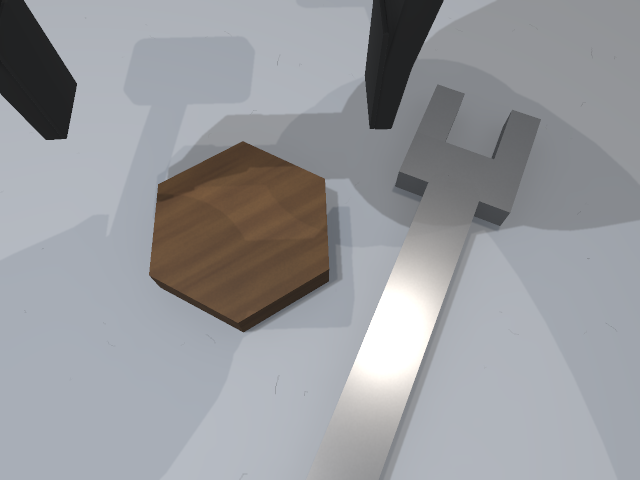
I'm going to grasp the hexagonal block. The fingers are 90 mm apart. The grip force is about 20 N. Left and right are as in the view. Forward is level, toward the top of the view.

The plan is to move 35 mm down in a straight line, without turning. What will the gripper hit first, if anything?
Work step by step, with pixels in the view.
Path of the gripper's tip: (220, 106) to (237, 166)
Height above the table: 65 mm to 30 mm
Nothing is in the way.
Answer: Nothing
